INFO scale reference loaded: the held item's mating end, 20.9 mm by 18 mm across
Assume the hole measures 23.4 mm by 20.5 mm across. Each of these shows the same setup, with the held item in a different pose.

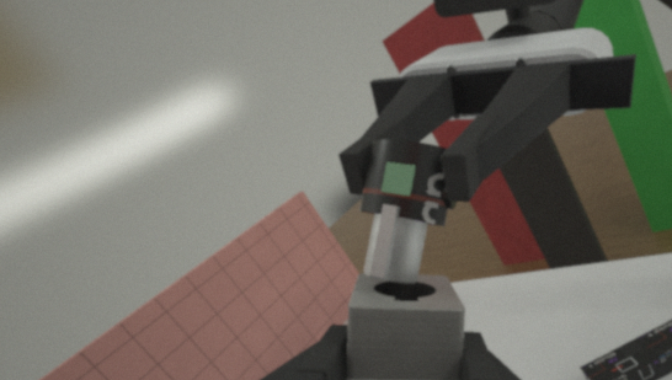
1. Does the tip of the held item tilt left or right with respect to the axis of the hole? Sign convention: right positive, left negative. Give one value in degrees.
-8.5
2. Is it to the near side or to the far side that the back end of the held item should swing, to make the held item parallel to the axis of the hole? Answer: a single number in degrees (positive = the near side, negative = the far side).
+8.3
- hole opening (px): (404,288)
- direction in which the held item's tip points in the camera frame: [-0.19, 0.98, -0.04]
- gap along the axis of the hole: 2.6 mm

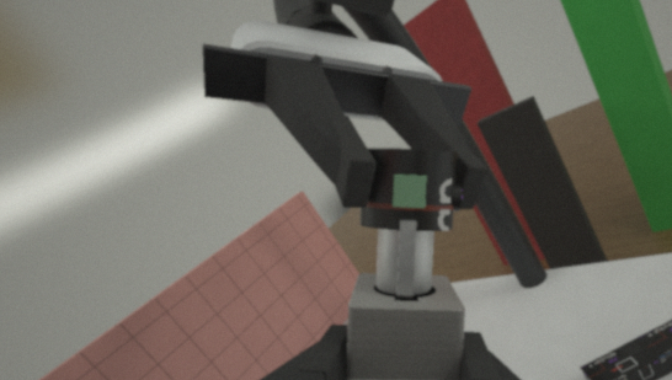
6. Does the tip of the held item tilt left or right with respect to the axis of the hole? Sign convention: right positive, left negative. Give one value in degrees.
-0.3
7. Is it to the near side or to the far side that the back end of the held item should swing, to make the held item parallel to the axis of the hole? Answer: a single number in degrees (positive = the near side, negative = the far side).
0.0
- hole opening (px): (404,288)
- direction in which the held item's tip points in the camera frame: [-0.05, 0.99, 0.11]
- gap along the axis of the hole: 0.2 mm

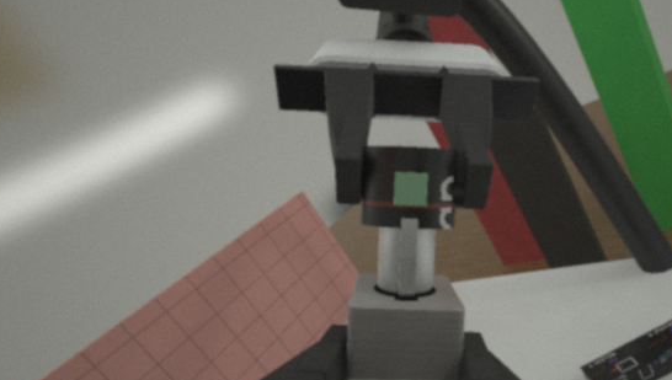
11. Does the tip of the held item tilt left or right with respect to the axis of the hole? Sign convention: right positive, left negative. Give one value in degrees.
0.0
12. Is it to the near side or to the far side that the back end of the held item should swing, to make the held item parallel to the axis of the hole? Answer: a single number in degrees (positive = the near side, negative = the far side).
0.0
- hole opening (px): (404,288)
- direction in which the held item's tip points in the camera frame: [-0.04, 0.99, 0.11]
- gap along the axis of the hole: 0.9 mm

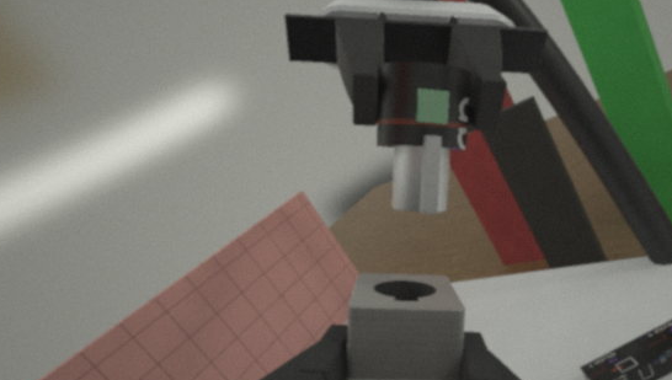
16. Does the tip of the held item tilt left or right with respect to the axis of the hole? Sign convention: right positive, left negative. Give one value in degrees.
-0.1
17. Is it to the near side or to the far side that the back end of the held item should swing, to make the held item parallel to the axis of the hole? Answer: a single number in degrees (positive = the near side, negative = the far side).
-1.2
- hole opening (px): (404,288)
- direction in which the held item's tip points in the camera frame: [-0.04, 0.99, 0.13]
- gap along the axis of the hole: 25.7 mm

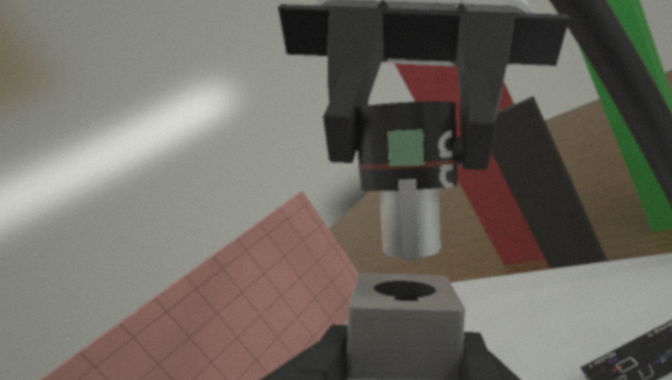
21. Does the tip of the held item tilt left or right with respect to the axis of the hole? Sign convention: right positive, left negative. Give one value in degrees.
+5.1
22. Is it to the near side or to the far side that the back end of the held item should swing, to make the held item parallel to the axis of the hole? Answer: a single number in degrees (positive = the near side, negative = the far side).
-3.9
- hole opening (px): (404,288)
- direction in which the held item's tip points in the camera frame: [0.05, 0.98, 0.17]
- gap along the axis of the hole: 13.1 mm

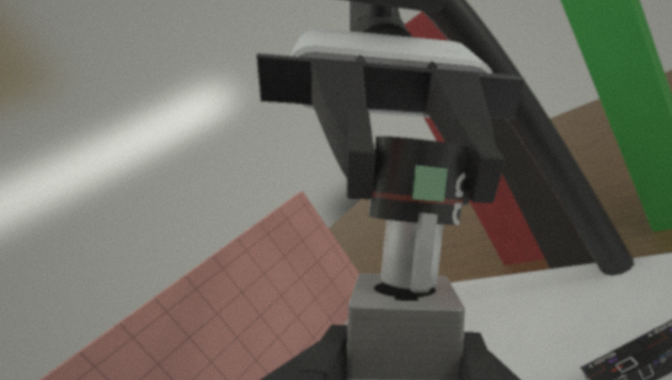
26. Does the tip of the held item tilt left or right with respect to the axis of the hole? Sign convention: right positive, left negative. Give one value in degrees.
-3.5
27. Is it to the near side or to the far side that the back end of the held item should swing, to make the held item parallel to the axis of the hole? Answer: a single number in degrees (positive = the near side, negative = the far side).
+0.1
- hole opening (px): (404,288)
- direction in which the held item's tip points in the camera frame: [-0.10, 0.99, 0.11]
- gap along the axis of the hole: 2.9 mm

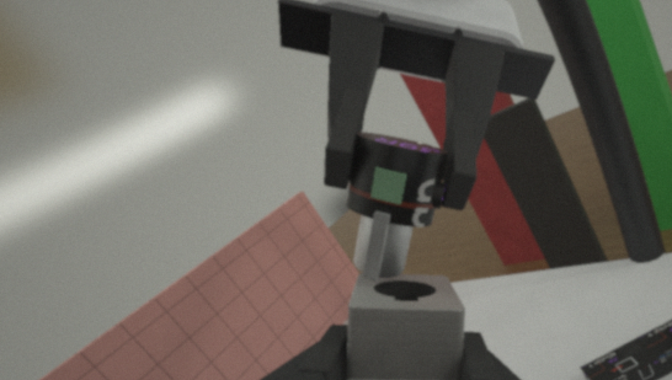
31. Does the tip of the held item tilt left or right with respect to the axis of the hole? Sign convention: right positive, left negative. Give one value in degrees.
-8.4
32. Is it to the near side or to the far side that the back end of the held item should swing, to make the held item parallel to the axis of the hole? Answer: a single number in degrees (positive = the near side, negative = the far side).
-13.6
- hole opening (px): (404,288)
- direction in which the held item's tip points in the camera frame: [-0.19, 0.92, 0.33]
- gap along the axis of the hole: 4.5 mm

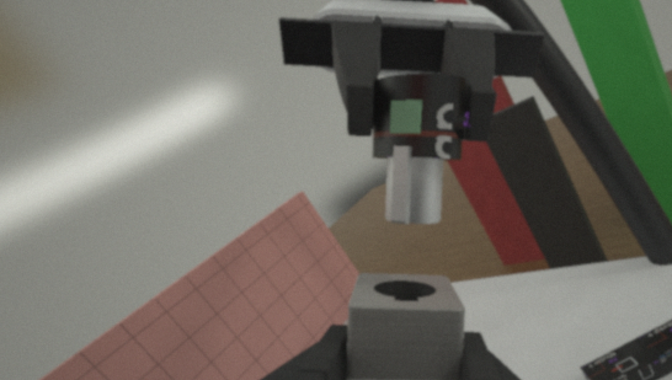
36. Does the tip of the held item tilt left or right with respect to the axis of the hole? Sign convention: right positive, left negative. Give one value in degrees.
0.0
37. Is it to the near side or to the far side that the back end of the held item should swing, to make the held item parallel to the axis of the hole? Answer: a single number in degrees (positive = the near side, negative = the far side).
0.0
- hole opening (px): (404,288)
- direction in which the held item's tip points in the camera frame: [-0.04, 0.99, 0.11]
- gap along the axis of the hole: 22.0 mm
